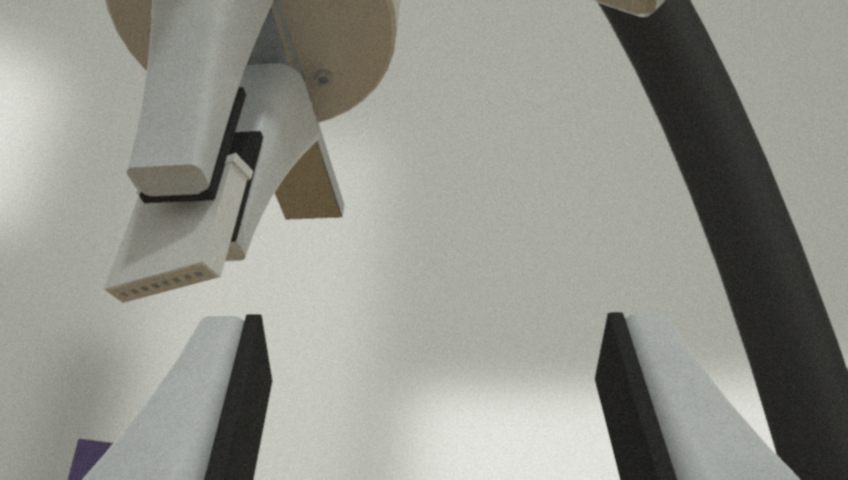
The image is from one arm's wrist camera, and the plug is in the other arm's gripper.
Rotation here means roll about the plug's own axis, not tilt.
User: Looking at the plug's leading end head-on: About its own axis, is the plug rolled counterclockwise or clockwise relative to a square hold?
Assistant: Counterclockwise
